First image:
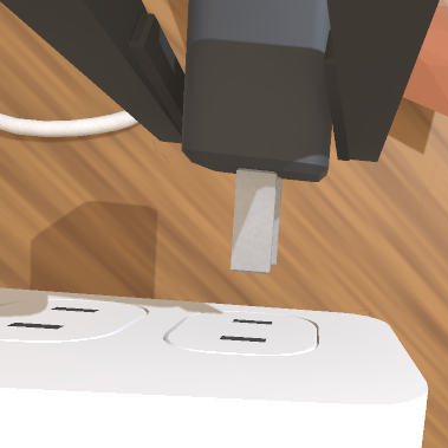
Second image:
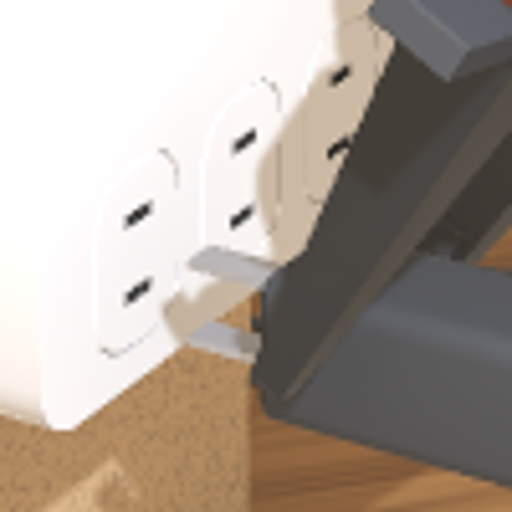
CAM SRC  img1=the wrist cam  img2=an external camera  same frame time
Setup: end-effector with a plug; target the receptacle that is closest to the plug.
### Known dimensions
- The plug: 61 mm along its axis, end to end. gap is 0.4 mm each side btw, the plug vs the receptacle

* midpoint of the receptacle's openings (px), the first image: (248, 329)
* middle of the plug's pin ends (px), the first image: (255, 268)
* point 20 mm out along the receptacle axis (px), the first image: (256, 214)
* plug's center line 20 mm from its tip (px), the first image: (262, 154)
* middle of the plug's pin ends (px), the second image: (196, 294)
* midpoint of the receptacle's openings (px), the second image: (137, 253)
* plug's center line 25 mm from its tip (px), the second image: (342, 335)
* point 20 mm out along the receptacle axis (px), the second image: (252, 285)
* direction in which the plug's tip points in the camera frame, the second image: [-0.88, -0.24, 0.42]
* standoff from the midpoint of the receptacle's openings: 0.0104 m
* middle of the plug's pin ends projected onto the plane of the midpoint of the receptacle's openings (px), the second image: (137, 278)
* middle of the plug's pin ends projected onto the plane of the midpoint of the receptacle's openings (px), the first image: (251, 324)
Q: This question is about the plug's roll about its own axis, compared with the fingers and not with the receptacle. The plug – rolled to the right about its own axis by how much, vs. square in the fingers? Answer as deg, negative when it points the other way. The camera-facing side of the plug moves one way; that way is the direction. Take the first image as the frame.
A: 10
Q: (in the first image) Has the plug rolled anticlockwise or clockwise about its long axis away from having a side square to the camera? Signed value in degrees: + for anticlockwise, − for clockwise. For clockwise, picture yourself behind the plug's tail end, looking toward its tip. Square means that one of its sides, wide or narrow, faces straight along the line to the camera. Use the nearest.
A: -6
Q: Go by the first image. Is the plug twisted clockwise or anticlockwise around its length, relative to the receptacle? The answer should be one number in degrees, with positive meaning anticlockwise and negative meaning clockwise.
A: 0
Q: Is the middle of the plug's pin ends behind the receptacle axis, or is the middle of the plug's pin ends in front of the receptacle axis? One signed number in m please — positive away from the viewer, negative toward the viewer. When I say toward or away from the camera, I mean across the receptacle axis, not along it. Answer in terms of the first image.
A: 0.0040
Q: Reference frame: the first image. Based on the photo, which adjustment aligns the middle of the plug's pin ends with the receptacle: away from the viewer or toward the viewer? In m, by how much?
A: 0.0040 m toward
